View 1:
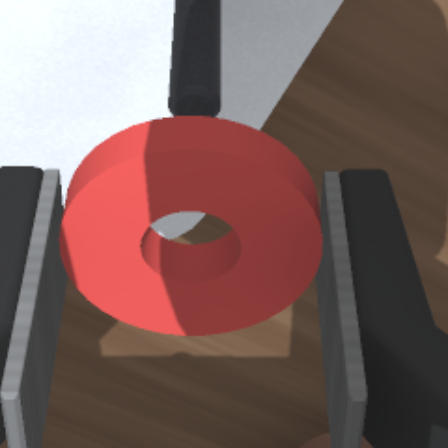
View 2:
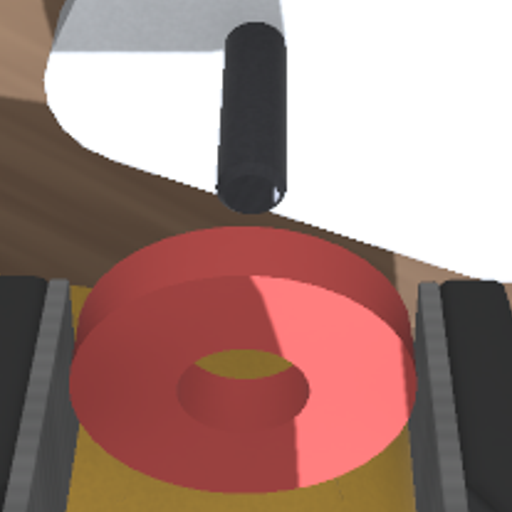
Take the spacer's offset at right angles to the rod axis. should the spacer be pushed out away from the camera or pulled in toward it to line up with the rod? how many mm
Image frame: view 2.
pulled in toward the camera, 0.8 mm
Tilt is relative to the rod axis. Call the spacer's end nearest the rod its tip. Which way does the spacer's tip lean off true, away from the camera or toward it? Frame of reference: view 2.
Toward
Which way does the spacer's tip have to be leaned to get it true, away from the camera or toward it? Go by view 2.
Away
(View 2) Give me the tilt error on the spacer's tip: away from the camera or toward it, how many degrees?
Toward the camera, 2.4°
